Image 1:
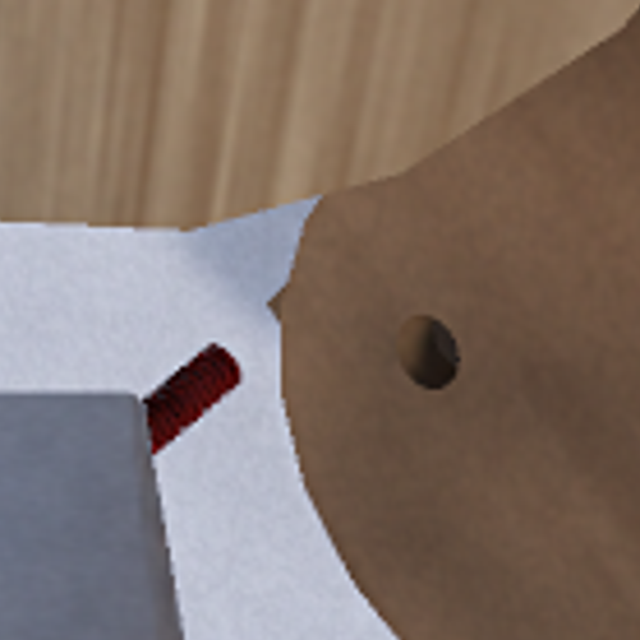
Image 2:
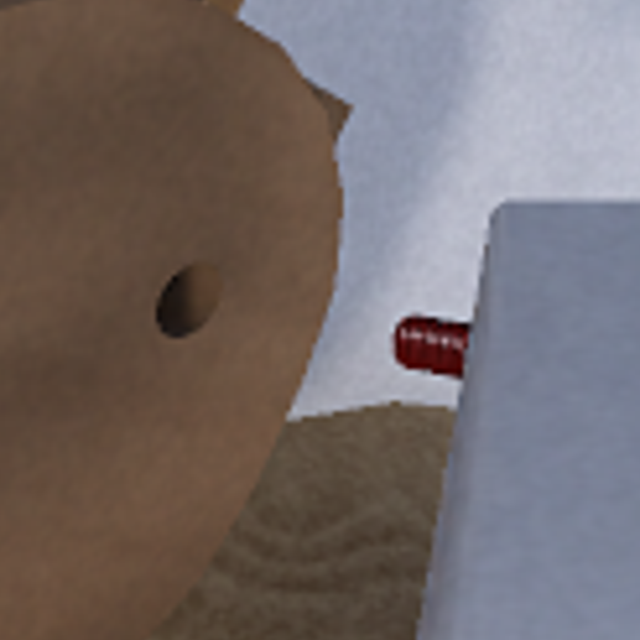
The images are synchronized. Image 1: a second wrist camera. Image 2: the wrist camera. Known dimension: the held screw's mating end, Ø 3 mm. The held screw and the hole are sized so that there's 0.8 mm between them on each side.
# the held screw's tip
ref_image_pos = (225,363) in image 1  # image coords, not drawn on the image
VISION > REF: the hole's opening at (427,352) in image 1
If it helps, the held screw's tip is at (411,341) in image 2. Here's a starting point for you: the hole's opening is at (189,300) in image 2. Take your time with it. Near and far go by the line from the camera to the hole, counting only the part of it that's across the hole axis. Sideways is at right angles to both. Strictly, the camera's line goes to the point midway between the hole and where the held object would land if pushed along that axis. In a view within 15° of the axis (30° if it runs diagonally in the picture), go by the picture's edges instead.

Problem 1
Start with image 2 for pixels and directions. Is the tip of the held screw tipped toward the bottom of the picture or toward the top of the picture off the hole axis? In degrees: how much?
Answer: 14 degrees down
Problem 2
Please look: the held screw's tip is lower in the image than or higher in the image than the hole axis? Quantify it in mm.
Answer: 4.7 mm higher
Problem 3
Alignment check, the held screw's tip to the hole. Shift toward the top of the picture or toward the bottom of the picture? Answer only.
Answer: down
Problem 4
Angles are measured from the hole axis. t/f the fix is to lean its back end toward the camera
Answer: false
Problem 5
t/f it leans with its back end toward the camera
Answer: true
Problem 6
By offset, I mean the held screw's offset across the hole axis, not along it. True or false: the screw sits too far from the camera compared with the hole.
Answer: True
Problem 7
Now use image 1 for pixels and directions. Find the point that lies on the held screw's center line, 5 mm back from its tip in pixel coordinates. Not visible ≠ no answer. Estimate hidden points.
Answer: (164,414)
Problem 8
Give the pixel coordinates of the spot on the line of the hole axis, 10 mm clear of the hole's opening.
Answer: (317,404)
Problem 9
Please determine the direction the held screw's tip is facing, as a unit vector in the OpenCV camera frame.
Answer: [0.73, -0.59, 0.35]
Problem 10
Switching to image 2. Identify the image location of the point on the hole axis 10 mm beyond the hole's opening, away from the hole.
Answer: (312,383)
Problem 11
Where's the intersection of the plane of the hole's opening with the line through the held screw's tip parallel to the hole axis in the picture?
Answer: (278,255)
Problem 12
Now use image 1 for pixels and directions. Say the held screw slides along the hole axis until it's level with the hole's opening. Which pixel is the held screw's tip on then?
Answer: (345,311)
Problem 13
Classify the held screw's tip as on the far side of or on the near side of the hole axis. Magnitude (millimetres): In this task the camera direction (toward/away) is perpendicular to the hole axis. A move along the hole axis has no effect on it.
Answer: 4.6 mm to the far side
